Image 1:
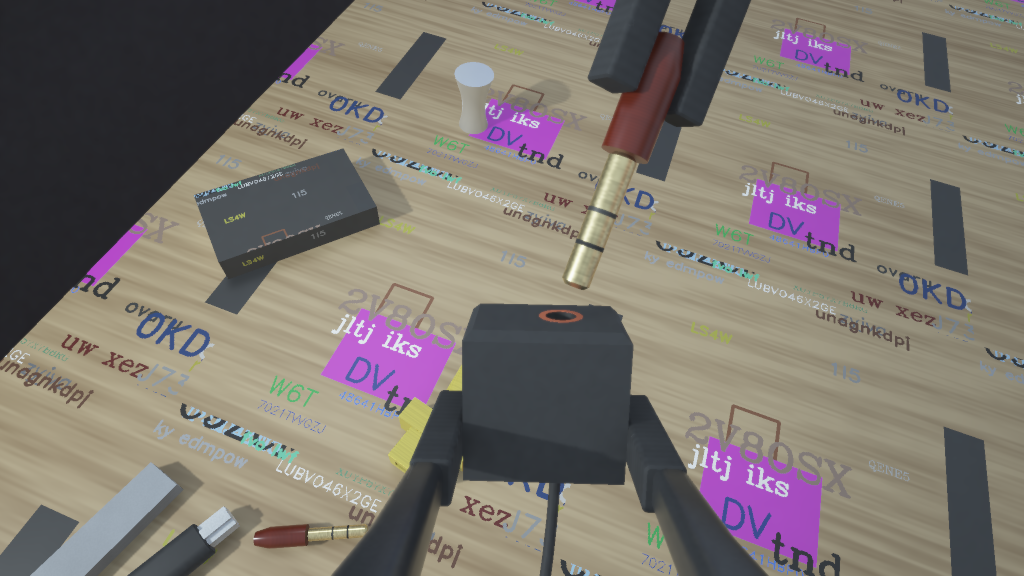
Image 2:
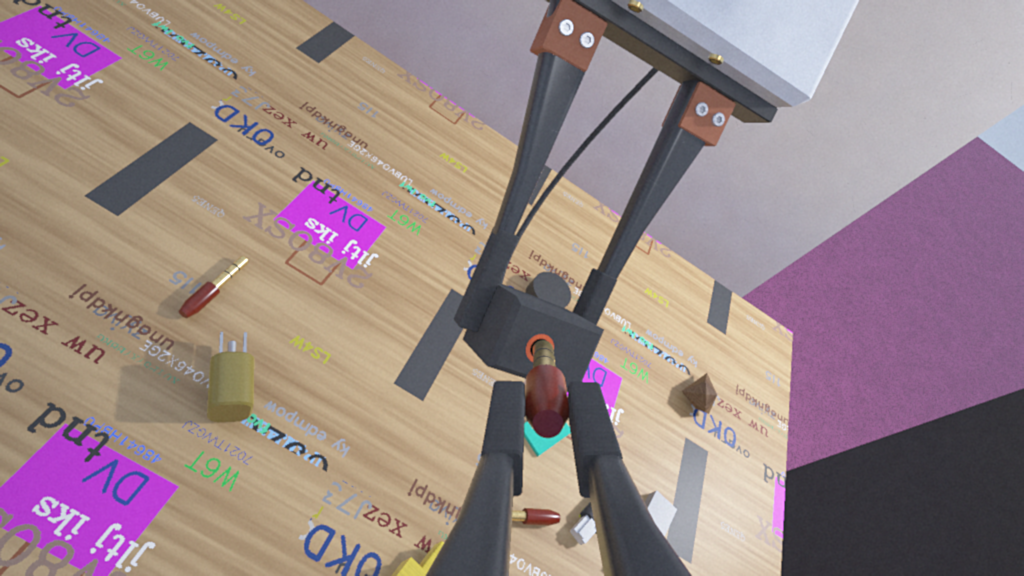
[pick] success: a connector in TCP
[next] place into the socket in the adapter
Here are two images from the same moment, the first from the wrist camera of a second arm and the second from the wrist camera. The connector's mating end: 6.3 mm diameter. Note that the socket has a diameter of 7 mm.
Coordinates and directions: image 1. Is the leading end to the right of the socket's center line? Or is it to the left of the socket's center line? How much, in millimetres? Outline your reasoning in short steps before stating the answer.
Leading end at (574, 286), socket at (560, 316)
Gap along the axis ≈ 7.1 mm
Pushed straight in, it lands at (572, 317)
Its miss has a component of 12.0 px right
Scale that way ≈ 4.53 px/mm
Offset = 12.0 / 4.53 = 2.6 mm
Answer: 2.6 mm right
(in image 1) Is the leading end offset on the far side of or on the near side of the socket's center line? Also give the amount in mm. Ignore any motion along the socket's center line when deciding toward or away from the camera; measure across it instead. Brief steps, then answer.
Image 1: leading end at (574, 286), socket at (560, 316)
Image 2: leading end at (543, 349), socket at (540, 348)
Let g be the gap along the axis, d the offset away from image 1's camera, and s the offset to the right in image 1
s ≈ 2.6 mm
In image 1 it looks 6.5 mm out along the axis: 0.96 g + 0.28 d = 6.5
In image 2 it looks -0.5 mm across the axis (down is positive): 0.98 d + 0.22 s = -0.5
Solving: g = 7.1 mm, d = -1.1 mm
Answer: 1.1 mm to the near side
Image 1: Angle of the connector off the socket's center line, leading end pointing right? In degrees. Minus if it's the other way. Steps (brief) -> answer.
Leading end at (574, 286)
50 mm back along its center line: (659, 63)
If it were straight, that would be at (583, 40)
The difference has a component of 79.9 px right
At about 4.98 px/mm, that's 79.9 / 4.98 = 16.0 mm
Its rear end leans asin(16.0 / 50) = 19° that way, so its leading end points left
Answer: -19
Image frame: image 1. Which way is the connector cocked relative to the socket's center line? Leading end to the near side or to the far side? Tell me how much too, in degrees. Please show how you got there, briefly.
If it were straight, the connector would be seen about 77° from end-on
It's seen about 87° from end-on
Its rear end leans 87 - 77 = 10° to the far side, so its leading end points to the near side
Answer: 10° to the near side
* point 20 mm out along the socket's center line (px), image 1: (563, 226)
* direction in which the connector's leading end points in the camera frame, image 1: [-0.35, 0.93, 0.10]
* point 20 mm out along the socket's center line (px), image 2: (565, 368)
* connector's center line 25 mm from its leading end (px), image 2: (544, 376)
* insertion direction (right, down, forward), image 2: [-0.33, -0.19, 0.93]
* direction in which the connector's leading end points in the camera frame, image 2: [0.03, -0.20, 0.98]
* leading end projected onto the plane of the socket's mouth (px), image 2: (534, 342)
